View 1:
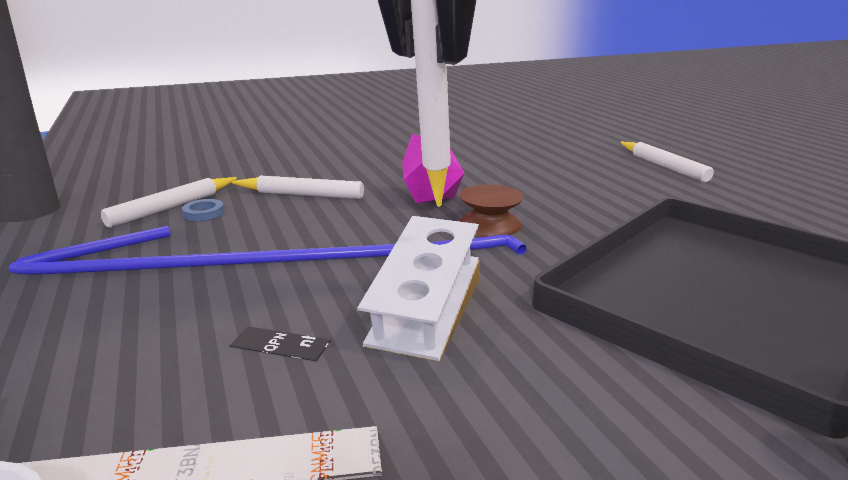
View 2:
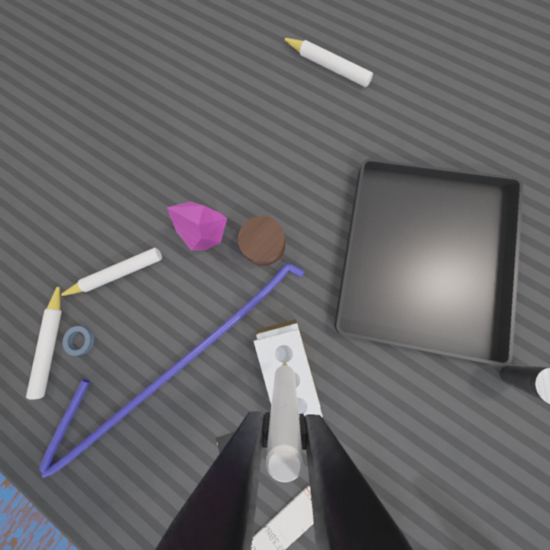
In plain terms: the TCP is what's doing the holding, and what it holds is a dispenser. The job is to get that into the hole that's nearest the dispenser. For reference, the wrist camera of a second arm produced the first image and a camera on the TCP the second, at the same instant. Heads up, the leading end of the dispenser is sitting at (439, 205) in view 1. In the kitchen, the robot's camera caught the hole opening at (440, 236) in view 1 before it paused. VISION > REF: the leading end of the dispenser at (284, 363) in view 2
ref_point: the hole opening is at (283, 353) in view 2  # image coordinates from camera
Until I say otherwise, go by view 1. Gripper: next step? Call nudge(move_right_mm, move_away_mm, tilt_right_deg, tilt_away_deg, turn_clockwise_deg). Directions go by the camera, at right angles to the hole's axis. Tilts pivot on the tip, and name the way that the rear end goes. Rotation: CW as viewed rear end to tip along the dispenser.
nudge(-0.1, 1.0, 0, 0, 0)
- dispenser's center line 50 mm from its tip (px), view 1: (433, 101)
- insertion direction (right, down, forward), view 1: [0.06, 0.82, 0.57]
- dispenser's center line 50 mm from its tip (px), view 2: (284, 397)
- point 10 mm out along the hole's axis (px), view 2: (283, 358)
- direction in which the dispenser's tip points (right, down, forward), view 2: [0.04, -0.02, 1.00]
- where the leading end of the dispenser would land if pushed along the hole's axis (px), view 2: (284, 354)
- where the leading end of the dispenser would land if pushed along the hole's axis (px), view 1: (440, 237)

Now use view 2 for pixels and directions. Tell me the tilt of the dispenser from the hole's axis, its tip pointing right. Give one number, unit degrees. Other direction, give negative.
0

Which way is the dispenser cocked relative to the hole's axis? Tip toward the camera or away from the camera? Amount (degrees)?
0°
